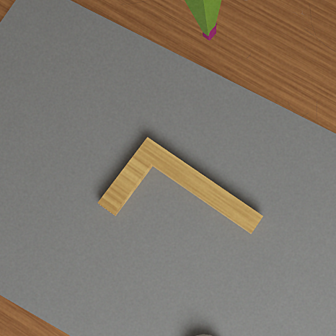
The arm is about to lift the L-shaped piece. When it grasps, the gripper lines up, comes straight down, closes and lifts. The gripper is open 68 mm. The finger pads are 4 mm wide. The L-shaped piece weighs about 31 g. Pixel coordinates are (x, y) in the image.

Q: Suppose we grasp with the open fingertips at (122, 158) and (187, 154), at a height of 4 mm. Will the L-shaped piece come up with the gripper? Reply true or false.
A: false
